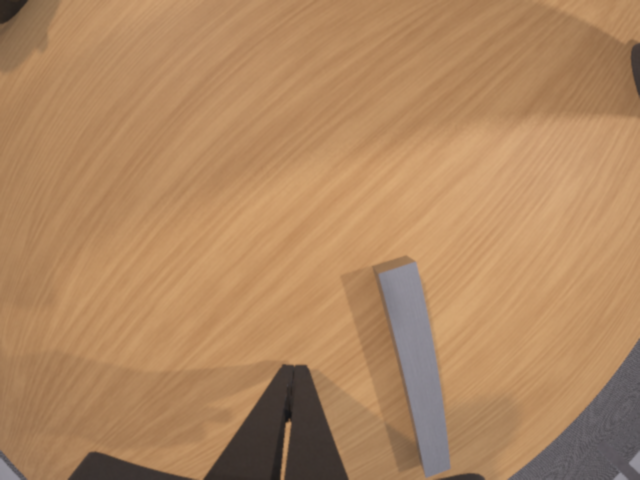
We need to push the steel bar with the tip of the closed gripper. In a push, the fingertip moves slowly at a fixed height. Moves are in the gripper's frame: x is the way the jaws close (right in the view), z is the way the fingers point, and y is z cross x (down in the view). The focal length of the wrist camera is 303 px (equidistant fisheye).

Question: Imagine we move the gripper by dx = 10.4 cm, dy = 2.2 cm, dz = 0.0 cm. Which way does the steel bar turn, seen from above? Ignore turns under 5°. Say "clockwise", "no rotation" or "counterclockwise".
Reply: clockwise
